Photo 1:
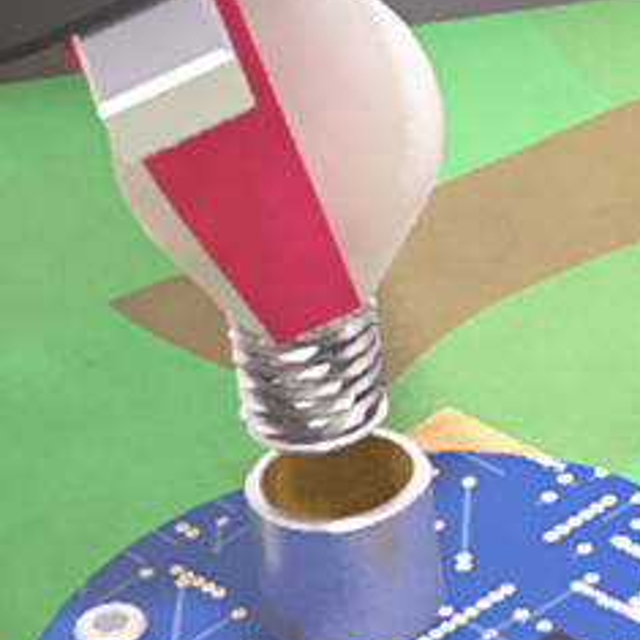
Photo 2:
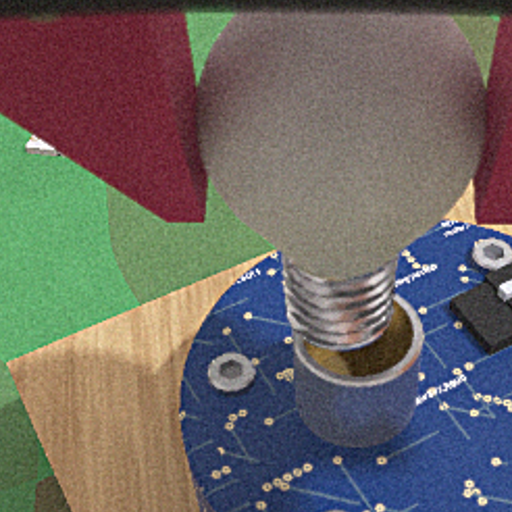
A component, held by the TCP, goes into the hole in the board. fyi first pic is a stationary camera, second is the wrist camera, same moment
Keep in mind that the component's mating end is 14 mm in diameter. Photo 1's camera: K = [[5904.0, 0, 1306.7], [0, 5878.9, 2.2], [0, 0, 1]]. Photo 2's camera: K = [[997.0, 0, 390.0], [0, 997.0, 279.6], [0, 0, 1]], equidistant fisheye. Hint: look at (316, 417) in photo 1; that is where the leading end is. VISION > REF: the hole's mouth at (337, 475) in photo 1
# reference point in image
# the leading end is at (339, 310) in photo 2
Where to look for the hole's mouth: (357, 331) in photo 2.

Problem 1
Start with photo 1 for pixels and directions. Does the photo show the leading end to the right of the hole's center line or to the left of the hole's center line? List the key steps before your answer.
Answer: Leading end at (316, 417), hole at (337, 475)
Gap along the axis ≈ 5.4 mm
Pushed straight in, it lands at (322, 463)
Its miss has a component of 13.3 px to the left
Scale that way ≈ 10.69 px/mm
Offset = 13.3 / 10.69 = 1.2 mm
Answer: left
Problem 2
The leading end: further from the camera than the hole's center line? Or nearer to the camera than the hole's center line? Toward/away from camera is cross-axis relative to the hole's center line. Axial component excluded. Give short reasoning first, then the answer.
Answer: Photo 1: leading end at (316, 417), hole at (337, 475)
Photo 2: leading end at (339, 310), hole at (357, 331)
Let g be the gap along the axis, d the offset away from photo 1's camera, and s the offset to the right in photo 1
s ≈ -1.2 mm
In photo 1 it looks 5.7 mm out along the axis: 0.83 g + 0.55 d = 5.7
In photo 2 it looks -2.4 mm across the axis (right is positive): -1.0 d + 0.1 s = -2.4
Solving: g = 5.4 mm, d = 2.3 mm
Answer: further
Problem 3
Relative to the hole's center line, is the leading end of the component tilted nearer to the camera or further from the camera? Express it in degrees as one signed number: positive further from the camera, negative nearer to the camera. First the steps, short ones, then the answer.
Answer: If it were straight, the component would be seen about 57° from end-on
It's seen about 57° from end-on
Its back end leans 57 - 57 = 0°
Answer: 0
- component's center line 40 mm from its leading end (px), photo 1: (266, 53)
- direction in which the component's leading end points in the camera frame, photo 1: [0.03, 0.87, 0.50]
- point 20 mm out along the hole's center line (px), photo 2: (360, 223)
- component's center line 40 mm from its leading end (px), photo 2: (342, 49)
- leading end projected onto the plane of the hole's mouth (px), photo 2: (339, 336)
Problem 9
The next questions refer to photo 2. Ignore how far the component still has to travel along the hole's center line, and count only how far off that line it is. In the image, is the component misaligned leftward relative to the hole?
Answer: Yes
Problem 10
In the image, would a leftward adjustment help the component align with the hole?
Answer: No
